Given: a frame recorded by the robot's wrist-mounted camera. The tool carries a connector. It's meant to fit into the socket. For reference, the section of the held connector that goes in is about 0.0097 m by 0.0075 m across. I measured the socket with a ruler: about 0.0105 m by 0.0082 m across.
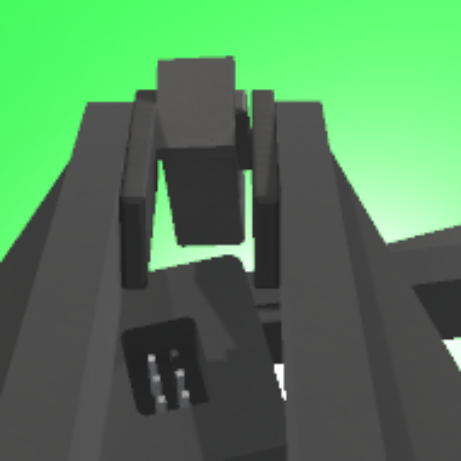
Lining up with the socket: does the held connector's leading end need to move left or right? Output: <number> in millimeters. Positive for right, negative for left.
-5.7

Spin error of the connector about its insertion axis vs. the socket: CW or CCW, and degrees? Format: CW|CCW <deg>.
CW 14.0

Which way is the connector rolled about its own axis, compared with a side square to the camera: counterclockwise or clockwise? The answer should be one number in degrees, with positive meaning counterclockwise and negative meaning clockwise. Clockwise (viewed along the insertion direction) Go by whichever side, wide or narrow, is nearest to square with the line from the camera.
-7.5

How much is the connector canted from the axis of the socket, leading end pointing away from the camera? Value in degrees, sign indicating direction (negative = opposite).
3.3

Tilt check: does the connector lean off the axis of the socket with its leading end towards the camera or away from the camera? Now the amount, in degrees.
3.3 deg away

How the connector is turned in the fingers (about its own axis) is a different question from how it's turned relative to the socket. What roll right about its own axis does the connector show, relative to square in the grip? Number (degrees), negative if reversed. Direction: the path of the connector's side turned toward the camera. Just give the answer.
0.1

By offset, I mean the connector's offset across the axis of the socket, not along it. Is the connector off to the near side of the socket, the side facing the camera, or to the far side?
far

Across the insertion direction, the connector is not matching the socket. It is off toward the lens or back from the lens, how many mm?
Back from the lens, 17.4 mm.

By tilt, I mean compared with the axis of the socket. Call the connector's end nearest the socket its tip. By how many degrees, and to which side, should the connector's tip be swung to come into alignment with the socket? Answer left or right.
3.4 degrees, left

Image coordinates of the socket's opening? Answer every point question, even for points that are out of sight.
(166, 365)

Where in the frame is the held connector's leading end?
(211, 209)

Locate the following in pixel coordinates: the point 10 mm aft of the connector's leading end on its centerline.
(203, 157)

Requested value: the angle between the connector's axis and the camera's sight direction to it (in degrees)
33.4

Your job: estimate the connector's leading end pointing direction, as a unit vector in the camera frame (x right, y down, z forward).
[0.08, 0.66, 0.74]

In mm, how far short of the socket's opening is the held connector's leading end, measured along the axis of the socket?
2.9 mm

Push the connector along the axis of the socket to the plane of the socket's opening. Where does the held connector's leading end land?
(211, 225)
